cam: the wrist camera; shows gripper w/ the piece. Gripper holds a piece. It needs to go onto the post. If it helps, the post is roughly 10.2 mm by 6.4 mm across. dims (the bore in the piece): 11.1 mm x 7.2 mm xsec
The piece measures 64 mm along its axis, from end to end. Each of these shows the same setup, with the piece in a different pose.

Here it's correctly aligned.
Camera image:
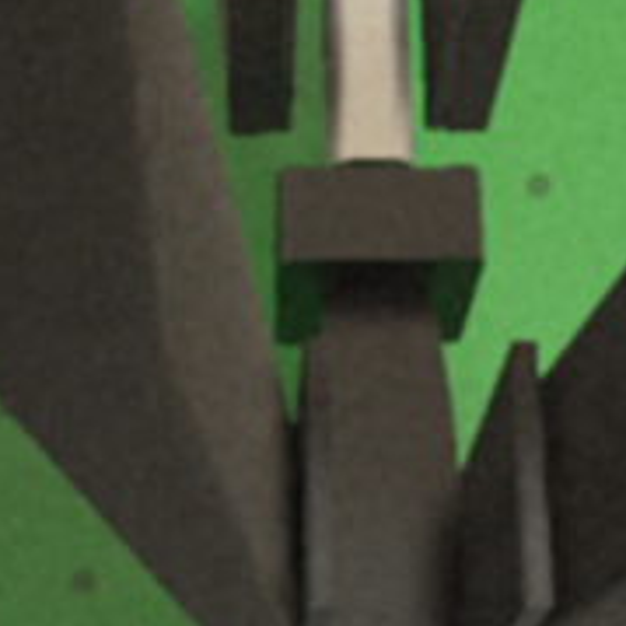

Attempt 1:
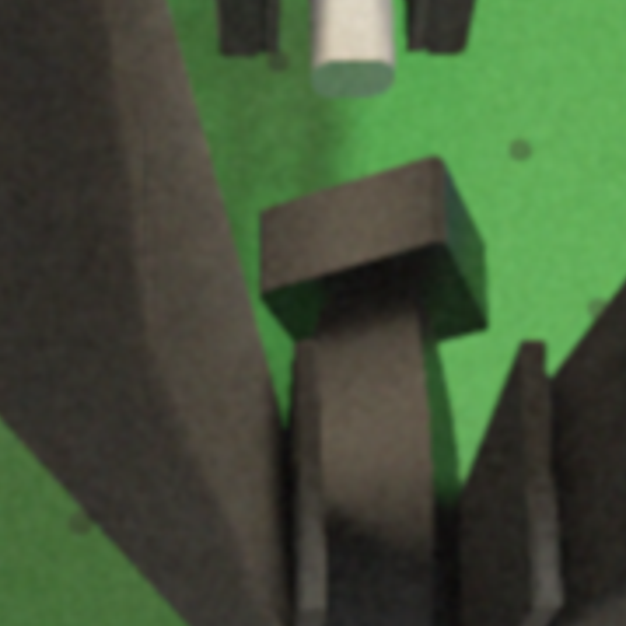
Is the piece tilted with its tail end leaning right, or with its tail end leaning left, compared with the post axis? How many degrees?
Left, 1°

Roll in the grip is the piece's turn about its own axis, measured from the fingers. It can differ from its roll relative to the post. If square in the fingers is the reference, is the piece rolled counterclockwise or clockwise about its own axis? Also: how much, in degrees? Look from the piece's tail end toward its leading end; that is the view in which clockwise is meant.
Counterclockwise, 26°

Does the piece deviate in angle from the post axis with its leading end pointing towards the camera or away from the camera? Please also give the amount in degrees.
Away, 2°

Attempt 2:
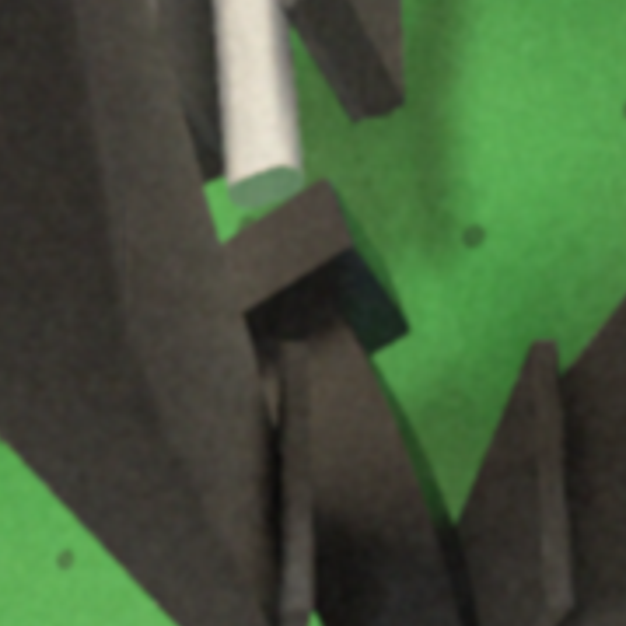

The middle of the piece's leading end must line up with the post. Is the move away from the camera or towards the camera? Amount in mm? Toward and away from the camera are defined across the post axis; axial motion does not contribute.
Away, 5.4 mm

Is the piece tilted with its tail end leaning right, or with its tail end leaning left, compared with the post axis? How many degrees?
Right, 11°

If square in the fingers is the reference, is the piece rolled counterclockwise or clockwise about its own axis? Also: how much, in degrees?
Counterclockwise, 30°

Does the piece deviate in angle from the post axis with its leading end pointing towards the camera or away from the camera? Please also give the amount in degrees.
Away, 10°

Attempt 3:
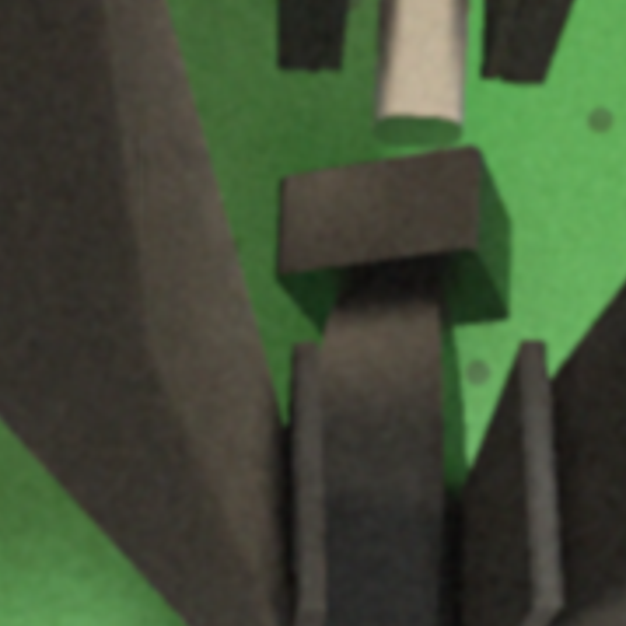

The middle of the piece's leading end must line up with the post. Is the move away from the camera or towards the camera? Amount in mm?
Away, 0.2 mm

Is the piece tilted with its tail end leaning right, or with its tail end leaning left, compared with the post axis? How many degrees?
Right, 1°

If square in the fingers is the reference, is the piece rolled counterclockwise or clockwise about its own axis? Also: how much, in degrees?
Counterclockwise, 23°

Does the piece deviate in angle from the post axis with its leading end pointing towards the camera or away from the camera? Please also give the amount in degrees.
0°

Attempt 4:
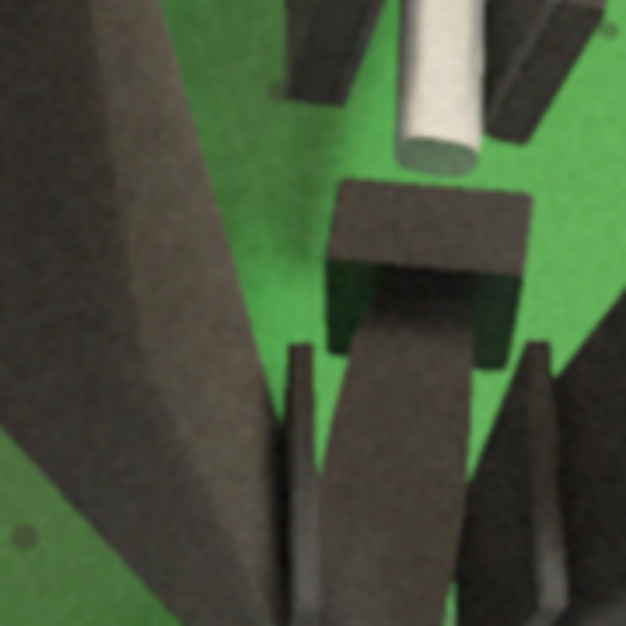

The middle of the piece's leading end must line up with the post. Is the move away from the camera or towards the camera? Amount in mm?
Towards, 2.5 mm

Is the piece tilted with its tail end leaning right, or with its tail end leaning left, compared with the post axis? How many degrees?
Left, 6°

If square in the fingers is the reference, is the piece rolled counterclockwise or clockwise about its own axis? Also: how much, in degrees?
Counterclockwise, 4°

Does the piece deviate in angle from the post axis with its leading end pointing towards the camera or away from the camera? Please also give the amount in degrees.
Away, 4°

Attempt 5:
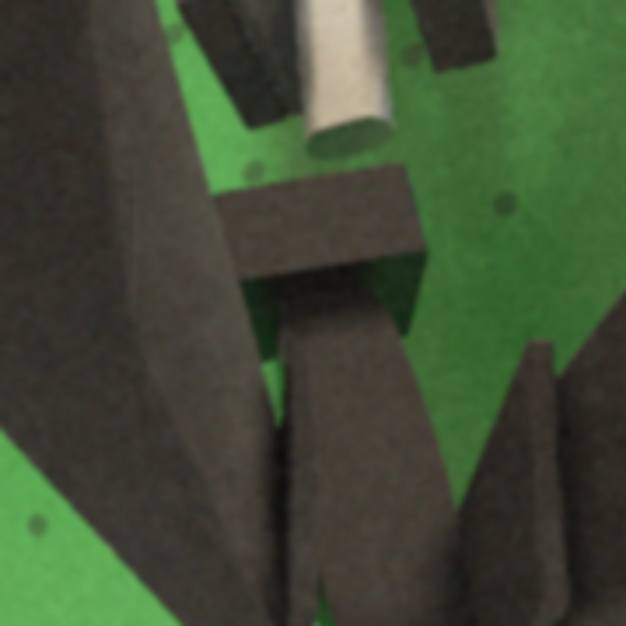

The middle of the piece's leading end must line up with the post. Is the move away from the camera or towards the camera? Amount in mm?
Towards, 2.1 mm

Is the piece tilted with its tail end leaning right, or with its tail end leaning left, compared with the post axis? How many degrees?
Right, 8°

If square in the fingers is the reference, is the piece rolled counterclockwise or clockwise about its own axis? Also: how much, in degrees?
Clockwise, 1°

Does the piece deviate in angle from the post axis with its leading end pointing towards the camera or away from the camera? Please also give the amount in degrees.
Away, 1°

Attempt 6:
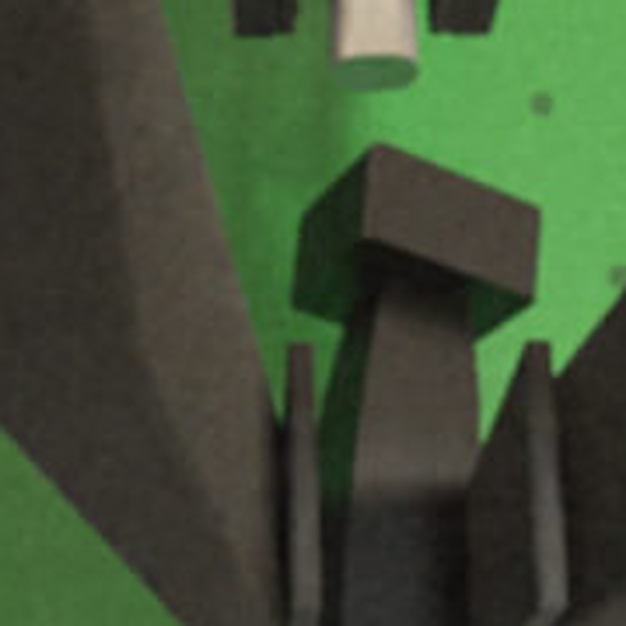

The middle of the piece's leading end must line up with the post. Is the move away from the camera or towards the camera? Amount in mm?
Towards, 0.9 mm

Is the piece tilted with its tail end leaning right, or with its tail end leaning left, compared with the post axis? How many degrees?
Left, 7°

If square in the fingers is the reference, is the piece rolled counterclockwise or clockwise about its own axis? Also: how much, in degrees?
Clockwise, 25°

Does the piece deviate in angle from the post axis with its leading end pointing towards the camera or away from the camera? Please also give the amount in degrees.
Away, 1°

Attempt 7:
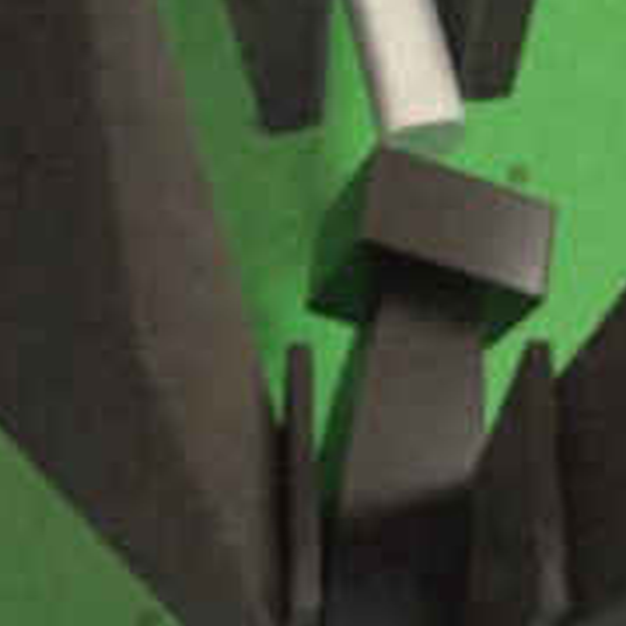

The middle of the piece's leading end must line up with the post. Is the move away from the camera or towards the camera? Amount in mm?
Away, 3.1 mm

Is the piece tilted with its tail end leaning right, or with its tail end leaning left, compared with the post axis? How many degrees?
Left, 20°

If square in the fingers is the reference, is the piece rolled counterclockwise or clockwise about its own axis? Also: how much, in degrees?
Clockwise, 18°

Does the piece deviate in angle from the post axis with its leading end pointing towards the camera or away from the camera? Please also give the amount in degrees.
0°
